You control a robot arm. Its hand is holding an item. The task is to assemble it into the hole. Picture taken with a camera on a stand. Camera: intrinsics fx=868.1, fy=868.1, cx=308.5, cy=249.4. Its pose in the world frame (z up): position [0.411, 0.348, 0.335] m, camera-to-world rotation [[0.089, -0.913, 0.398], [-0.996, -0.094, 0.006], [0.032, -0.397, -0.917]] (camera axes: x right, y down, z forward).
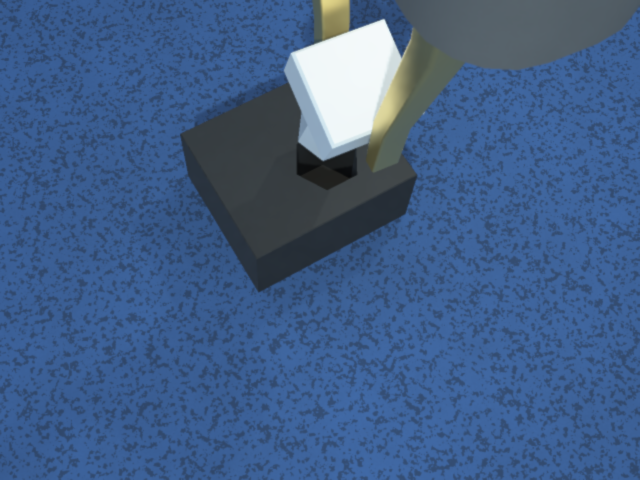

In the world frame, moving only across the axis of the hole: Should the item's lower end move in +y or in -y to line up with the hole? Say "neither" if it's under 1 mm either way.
-y

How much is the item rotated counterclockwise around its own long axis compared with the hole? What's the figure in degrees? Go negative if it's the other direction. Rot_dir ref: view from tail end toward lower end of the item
-6

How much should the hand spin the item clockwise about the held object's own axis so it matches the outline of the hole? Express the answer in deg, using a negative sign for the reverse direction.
-6

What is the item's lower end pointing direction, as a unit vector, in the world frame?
[0.26, 0.15, -0.95]

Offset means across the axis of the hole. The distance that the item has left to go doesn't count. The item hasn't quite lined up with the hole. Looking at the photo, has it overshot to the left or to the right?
It has overshot to the left.

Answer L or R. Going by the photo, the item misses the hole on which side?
L

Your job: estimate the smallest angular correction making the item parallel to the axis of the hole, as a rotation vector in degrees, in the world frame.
[-9, 15, 0]

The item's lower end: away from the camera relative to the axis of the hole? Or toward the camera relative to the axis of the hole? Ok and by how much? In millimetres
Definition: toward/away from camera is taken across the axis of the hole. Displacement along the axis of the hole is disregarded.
away, 5.6 mm

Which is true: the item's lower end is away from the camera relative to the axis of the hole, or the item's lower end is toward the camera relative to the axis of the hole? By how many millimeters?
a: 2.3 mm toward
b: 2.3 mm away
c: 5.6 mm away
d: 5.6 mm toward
c

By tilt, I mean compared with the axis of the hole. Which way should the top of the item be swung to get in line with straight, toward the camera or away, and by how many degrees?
Away from the camera, 15°

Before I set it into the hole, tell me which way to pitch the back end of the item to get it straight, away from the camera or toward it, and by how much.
Away from the camera by 15°

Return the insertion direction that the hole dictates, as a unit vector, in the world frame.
[0.00, 0.00, -1.00]

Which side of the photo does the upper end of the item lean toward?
The right.
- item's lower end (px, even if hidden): (325, 131)
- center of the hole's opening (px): (326, 159)
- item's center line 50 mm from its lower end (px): (352, 91)
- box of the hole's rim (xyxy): [296, 131, 357, 188]
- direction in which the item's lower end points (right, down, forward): [-0.16, 0.13, 0.98]
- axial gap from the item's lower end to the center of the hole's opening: 11.5 mm
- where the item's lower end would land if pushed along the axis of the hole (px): (324, 146)
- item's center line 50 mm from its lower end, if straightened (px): (333, 52)
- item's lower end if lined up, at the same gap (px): (328, 144)
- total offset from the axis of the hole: 5.8 mm
